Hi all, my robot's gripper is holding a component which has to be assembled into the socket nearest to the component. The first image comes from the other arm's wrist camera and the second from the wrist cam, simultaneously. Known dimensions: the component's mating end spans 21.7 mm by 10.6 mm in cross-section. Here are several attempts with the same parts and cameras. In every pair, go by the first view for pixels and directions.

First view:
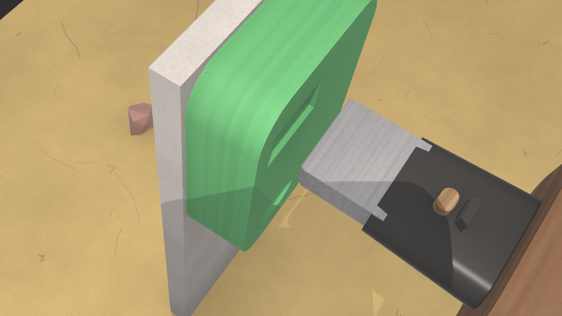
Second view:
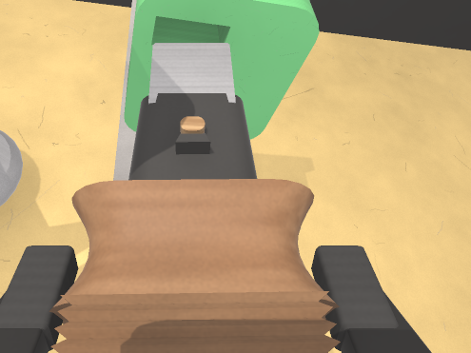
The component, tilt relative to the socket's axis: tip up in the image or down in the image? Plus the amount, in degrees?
Up, 2°

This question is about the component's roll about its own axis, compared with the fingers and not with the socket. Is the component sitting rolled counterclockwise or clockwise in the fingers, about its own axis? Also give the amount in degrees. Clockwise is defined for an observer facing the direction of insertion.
0°

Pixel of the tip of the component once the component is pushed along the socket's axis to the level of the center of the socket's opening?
(294, 123)

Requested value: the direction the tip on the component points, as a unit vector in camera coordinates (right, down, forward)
[-0.82, -0.53, 0.22]

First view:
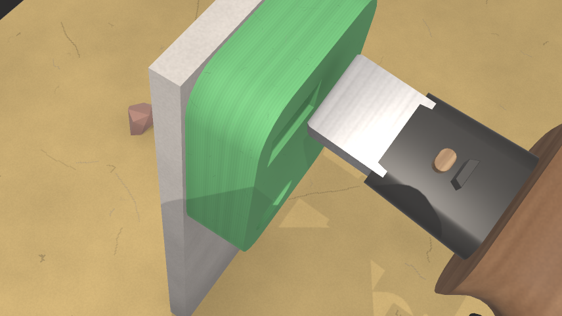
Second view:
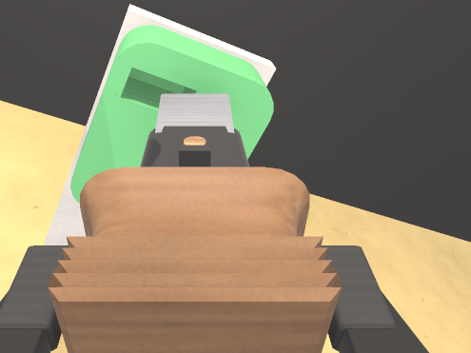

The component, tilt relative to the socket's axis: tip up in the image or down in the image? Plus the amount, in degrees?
Up, 5°

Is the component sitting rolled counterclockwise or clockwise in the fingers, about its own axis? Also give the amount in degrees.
0°

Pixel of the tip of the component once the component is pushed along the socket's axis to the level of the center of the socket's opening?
(320, 87)

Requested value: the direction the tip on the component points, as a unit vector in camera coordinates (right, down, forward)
[-0.80, -0.58, 0.16]

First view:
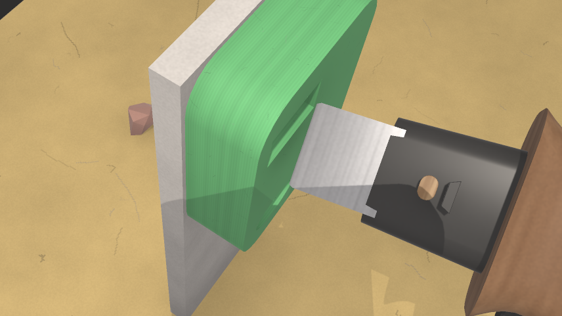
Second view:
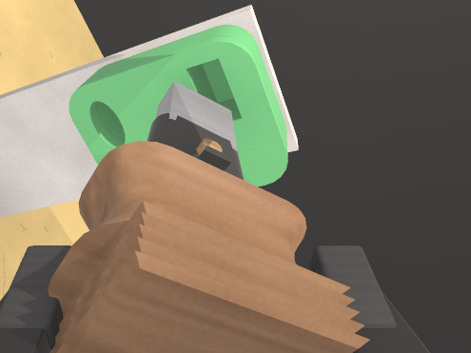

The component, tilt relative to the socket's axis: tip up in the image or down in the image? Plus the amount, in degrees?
Down, 11°

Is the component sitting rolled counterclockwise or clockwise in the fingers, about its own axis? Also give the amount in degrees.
Clockwise, 31°

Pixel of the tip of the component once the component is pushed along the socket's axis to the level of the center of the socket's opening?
(292, 136)

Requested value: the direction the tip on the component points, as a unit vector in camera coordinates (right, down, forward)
[-0.90, -0.33, 0.28]

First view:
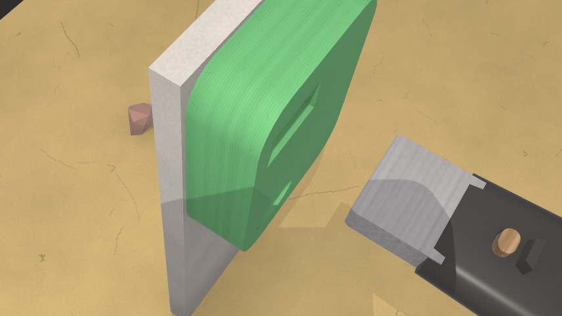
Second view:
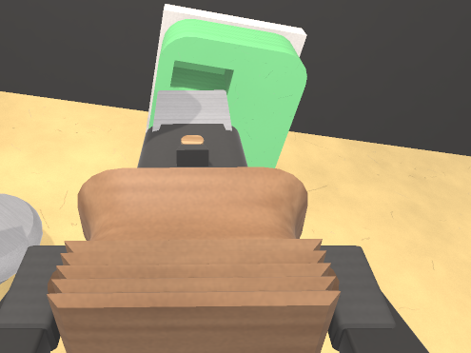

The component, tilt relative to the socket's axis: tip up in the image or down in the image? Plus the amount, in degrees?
0°

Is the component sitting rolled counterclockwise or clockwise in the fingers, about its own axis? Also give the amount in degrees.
0°

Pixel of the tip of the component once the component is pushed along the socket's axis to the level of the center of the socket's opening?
(287, 130)

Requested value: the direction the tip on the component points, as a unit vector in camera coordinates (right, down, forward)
[-0.84, -0.51, 0.19]

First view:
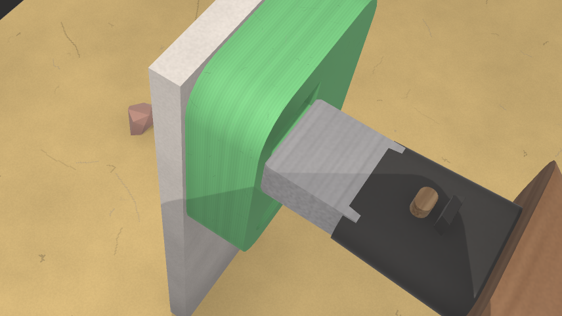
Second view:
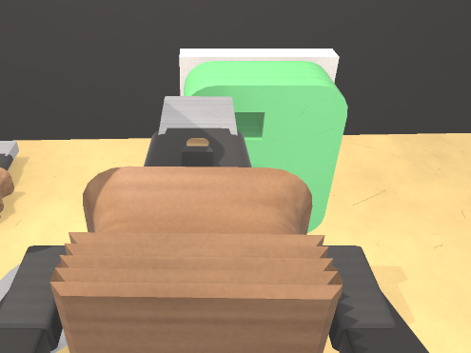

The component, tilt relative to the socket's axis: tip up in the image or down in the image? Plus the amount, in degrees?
Up, 1°

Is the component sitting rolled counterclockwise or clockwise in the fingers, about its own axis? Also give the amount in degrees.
0°

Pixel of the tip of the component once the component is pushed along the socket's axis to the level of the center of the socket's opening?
(273, 134)

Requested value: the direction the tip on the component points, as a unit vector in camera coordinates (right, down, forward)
[-0.82, -0.52, 0.23]

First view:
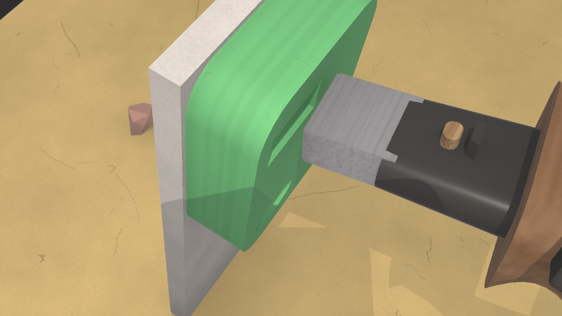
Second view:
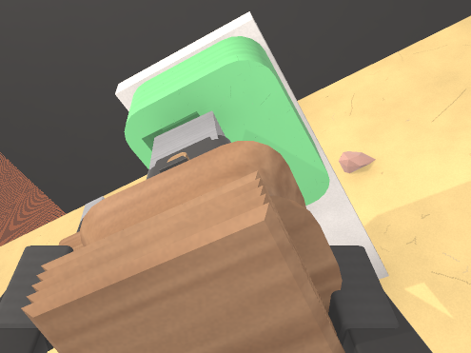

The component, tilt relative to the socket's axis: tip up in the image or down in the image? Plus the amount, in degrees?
Down, 11°

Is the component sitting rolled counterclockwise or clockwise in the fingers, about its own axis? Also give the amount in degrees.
Counterclockwise, 26°

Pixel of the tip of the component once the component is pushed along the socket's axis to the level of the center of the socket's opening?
(306, 108)

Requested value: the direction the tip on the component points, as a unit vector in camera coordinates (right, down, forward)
[-0.89, -0.33, 0.30]
